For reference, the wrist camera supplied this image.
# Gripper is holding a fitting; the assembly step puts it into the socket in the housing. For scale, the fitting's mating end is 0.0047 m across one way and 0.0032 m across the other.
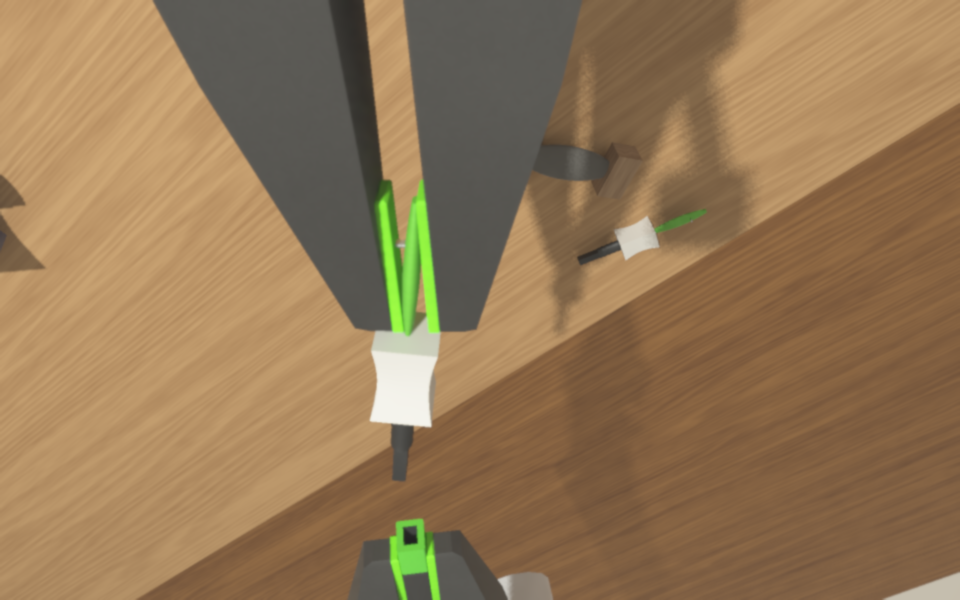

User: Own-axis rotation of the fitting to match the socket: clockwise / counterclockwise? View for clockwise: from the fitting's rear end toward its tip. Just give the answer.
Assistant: Counterclockwise

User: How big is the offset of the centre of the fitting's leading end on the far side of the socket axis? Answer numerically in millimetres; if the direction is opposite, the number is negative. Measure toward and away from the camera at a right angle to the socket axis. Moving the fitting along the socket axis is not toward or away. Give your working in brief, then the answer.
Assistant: Tip at (399, 473), socket at (410, 535)
Gap along the axis ≈ 28.0 mm
Pushed straight in, it lands at (410, 530)
Its miss has a component of 4.5 px farther from the camera
Scale that way ≈ 3.47 px/mm
Offset = 4.5 / 3.47 = 1.3 mm
Answer: 1.3

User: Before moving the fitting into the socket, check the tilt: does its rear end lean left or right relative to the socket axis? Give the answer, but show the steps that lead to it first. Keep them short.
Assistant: Tip at (399, 473)
50 mm back along its center line: (409, 308)
If it were straight, that would be at (374, 329)
The difference has a component of 39.2 px right
At about 5.24 px/mm, that's 39.2 / 5.24 = 7.5 mm
Its rear end leans asin(7.5 / 50) = 9° that way, so its tip points left
Answer: Right

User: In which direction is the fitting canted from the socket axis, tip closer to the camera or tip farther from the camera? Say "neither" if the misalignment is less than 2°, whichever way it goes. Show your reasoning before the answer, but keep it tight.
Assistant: If it were straight, the fitting would be seen about 33° from end-on
It's seen about 39° from end-on
Its rear end leans 39 - 33 = 6° farther from the camera, so its tip points closer to the camera
Answer: Closer

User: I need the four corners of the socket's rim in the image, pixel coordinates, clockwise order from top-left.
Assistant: (402, 526), (417, 525), (418, 543), (403, 545)

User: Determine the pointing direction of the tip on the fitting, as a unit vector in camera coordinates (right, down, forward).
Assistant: [-0.11, 0.79, 0.60]

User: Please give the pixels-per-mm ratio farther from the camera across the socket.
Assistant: 3.5

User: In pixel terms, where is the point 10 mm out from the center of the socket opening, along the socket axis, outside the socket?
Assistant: (406, 516)

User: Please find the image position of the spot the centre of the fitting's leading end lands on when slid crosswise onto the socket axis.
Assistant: (400, 478)
